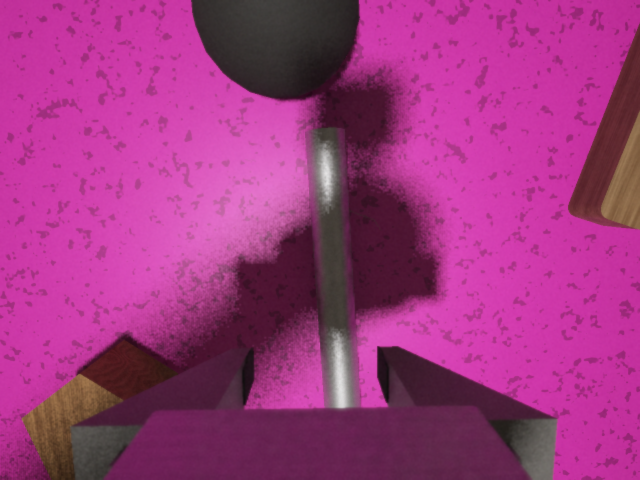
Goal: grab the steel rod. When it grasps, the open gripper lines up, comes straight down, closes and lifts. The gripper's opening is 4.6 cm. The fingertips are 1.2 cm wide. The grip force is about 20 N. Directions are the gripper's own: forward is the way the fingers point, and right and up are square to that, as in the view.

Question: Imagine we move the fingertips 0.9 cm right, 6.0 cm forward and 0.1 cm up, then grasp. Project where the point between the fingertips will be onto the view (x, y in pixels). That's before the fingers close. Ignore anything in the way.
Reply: [331, 309]

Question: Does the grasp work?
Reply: Yes

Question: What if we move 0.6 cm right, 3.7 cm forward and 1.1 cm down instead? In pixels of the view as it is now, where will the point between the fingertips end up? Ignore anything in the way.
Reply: [328, 349]

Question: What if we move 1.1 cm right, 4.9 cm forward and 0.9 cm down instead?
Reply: [337, 335]

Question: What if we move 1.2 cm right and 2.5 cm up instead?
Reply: [347, 297]

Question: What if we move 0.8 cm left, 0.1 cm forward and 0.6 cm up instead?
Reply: [293, 345]

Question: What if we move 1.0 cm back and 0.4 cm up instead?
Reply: [315, 362]

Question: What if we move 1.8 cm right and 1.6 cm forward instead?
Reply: [358, 344]

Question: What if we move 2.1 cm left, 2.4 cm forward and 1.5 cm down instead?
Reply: [268, 370]

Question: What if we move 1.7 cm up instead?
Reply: [315, 318]
